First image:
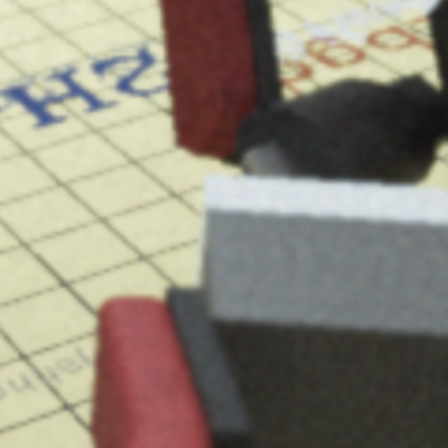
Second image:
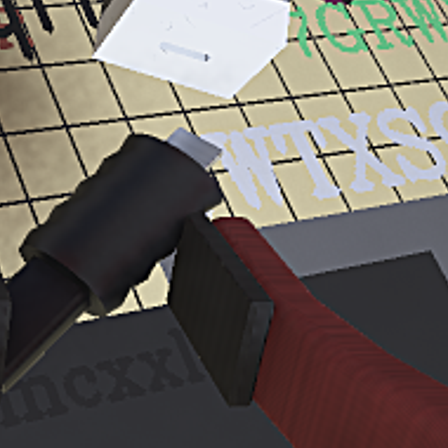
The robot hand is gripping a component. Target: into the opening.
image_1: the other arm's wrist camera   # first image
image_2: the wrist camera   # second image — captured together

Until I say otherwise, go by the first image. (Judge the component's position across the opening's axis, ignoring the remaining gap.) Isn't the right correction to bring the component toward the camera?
No
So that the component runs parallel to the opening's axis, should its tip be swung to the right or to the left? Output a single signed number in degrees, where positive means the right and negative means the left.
27
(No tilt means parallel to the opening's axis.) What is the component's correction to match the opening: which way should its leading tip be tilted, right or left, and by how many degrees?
Right, 27 degrees
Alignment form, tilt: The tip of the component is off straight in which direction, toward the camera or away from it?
The tip is off straight by 16° toward the camera.
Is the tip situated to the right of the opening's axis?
no
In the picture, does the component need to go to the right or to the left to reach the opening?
It needs to go to the right.
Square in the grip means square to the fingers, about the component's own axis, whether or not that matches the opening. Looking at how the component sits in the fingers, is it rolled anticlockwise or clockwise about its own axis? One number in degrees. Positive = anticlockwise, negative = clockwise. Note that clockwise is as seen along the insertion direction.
25
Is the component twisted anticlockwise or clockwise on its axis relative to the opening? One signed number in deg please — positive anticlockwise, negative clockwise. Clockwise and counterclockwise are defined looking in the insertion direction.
28
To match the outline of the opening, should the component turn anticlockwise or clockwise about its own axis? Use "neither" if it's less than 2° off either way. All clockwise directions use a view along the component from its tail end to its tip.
clockwise
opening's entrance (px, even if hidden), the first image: [314, 260]
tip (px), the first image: [269, 179]
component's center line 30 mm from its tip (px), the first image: [404, 119]
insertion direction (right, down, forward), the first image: [-0.15, 0.43, -0.89]
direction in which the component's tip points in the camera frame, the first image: [-0.63, 0.22, -0.74]
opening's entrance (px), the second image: [184, 51]
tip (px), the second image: [201, 141]
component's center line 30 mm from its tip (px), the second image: [28, 313]
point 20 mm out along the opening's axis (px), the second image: [163, 193]
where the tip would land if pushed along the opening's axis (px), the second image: [212, 52]
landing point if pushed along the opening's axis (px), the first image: [278, 241]
